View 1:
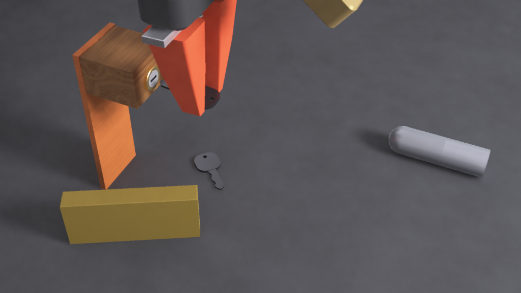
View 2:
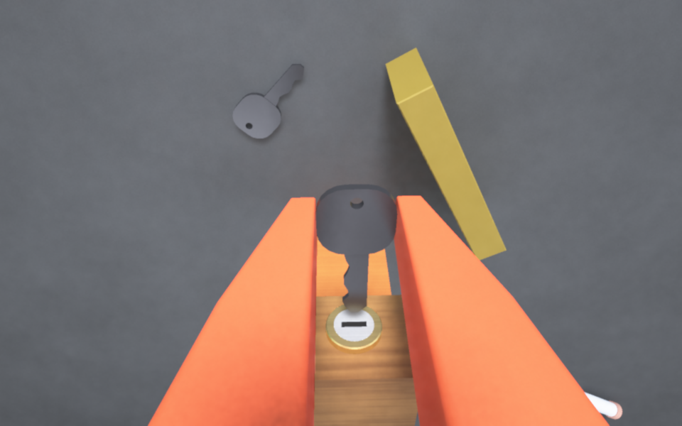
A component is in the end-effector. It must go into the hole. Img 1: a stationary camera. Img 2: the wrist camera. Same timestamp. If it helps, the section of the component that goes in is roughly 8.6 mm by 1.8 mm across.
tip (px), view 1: (160, 81)
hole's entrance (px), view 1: (153, 78)
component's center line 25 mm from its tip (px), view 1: (187, 91)
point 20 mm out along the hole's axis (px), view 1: (175, 85)
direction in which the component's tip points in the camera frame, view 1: [-0.91, -0.34, 0.24]
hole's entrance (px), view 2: (353, 324)
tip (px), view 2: (354, 310)
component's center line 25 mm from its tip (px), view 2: (355, 256)
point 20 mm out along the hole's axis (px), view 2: (354, 286)
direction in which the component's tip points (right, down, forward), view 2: [0.00, 0.82, 0.57]
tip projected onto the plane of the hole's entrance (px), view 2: (353, 321)
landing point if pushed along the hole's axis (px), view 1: (153, 79)
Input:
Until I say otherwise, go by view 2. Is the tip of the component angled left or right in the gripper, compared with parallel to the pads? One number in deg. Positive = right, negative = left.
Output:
0
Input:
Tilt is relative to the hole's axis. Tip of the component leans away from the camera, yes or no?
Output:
No
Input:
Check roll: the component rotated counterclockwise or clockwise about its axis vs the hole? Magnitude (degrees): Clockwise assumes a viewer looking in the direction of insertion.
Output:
0°
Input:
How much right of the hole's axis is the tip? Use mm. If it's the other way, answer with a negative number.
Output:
0.0
